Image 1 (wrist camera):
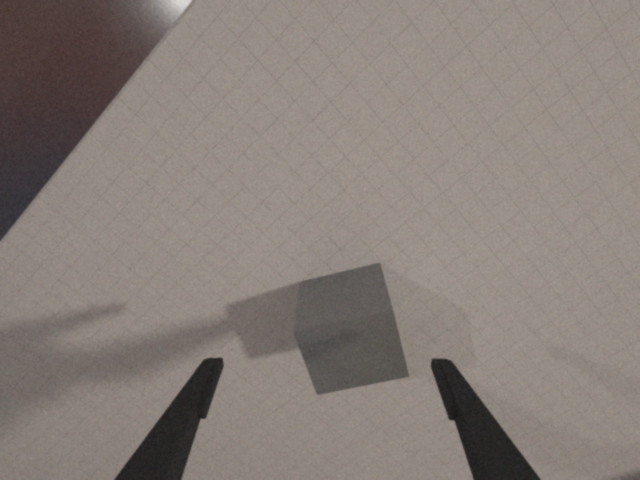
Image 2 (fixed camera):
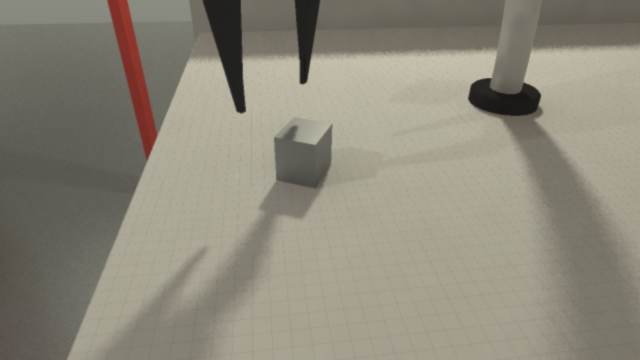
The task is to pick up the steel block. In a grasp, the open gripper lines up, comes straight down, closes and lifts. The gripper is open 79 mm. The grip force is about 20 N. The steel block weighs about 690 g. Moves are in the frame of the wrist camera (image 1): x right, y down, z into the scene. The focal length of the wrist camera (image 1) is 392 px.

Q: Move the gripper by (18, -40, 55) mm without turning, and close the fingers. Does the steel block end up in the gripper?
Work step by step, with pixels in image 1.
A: Open fingertips: (282, 253) and (434, 253)
Their height above the table: 12 mm
Way in: clear.
Between the pads: nothing. They close 9 mm to the side of it.
Answer: No

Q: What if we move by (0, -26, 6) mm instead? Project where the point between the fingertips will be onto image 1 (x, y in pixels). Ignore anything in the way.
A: (326, 290)

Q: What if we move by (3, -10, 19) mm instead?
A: (333, 324)

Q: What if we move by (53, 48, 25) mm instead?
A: (444, 452)

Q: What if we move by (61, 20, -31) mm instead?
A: (530, 458)
